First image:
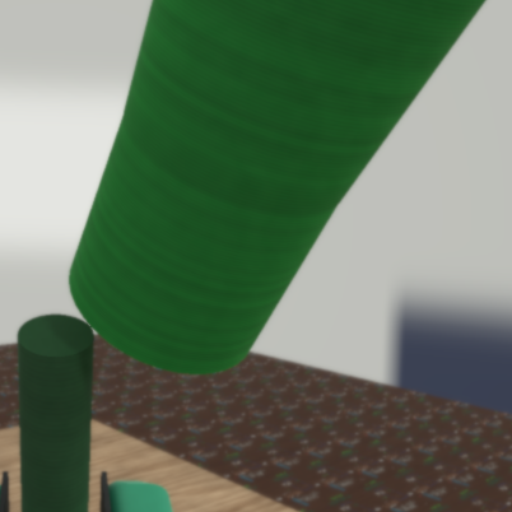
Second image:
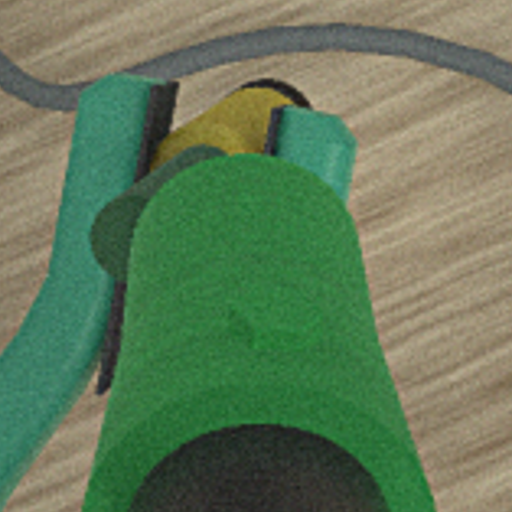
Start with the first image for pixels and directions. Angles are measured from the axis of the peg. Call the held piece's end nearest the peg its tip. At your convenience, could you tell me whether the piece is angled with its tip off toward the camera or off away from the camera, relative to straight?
Away
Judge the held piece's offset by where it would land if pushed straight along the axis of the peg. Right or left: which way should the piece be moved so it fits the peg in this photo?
left
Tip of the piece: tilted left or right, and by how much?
Left by 15°
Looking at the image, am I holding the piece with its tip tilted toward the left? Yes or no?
Yes
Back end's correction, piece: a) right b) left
b
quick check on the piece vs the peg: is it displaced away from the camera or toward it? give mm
away from the camera, 1.9 mm
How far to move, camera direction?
1.9 mm toward the camera.
